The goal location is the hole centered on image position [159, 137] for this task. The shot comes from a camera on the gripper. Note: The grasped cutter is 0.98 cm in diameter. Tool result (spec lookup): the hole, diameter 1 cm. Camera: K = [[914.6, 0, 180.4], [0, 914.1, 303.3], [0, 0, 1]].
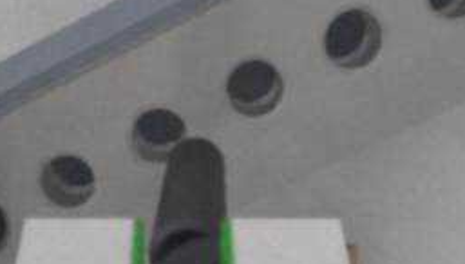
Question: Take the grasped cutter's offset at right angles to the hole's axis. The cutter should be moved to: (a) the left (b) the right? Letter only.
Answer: a
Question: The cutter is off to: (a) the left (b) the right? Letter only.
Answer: b
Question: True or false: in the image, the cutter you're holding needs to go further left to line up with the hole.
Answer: True
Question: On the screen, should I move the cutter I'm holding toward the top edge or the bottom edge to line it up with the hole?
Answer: top
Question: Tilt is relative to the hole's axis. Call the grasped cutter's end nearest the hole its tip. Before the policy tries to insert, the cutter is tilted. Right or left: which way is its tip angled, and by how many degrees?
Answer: Right, 2 degrees
